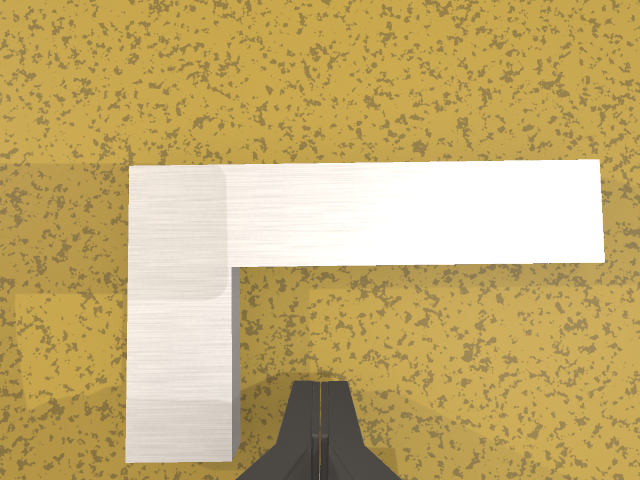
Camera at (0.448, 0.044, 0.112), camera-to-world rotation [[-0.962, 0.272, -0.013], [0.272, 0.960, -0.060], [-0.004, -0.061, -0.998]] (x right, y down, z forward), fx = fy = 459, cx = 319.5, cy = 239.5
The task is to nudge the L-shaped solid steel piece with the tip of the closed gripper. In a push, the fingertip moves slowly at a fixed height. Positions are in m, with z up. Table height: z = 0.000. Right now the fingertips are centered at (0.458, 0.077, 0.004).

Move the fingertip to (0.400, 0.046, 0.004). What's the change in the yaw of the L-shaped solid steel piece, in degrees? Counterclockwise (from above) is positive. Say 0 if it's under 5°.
14

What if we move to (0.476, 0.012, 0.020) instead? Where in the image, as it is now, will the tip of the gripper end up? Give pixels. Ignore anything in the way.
(143, 152)

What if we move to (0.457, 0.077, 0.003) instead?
(324, 412)

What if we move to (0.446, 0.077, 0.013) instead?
(372, 415)

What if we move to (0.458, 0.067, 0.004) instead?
(309, 374)
